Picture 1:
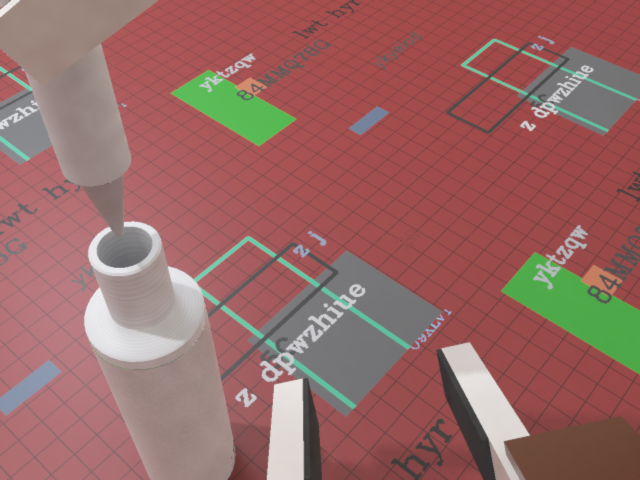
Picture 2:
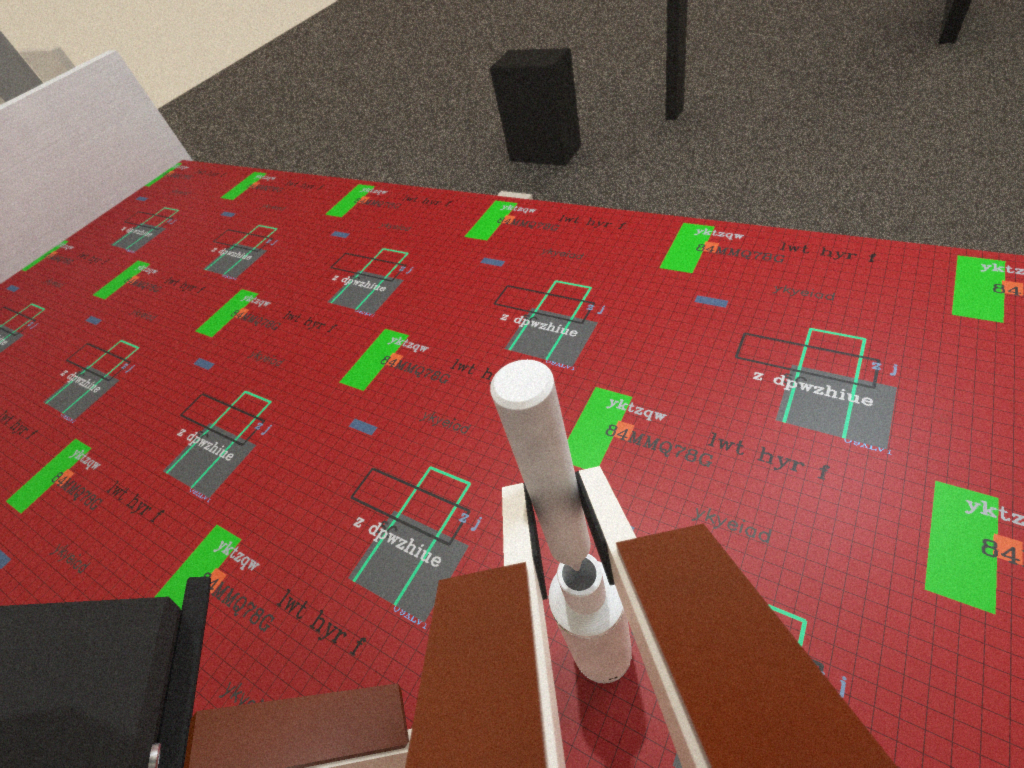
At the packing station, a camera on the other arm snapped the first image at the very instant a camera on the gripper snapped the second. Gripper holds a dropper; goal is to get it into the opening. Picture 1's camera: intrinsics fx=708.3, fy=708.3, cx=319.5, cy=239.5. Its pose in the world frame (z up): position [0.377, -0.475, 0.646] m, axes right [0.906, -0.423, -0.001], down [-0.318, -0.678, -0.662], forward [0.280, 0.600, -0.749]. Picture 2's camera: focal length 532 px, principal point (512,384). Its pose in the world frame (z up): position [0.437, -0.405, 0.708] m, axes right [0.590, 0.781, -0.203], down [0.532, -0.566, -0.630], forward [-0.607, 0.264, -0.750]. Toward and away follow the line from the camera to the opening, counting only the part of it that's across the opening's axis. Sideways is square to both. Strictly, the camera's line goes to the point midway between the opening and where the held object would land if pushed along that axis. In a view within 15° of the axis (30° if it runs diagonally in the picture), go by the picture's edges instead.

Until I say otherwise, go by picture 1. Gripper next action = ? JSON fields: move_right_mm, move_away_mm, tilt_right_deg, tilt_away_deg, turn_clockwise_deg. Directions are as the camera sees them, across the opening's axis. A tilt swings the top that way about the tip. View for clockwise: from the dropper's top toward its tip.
{"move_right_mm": 0.2, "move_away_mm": 0.1, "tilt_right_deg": 0, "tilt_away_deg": 0, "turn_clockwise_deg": 0}
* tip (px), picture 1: (119,233)
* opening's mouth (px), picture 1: (124,246)
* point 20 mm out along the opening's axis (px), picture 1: (100,170)
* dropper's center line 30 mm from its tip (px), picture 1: (78,105)
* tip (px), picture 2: (576,568)
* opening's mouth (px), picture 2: (579,573)
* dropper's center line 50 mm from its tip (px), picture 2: (553,488)
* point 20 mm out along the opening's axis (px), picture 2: (571,547)
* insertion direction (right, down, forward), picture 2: [0.20, 0.63, 0.75]
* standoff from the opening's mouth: 4.0 mm
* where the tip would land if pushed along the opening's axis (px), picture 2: (578,573)
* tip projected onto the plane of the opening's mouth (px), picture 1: (123,247)
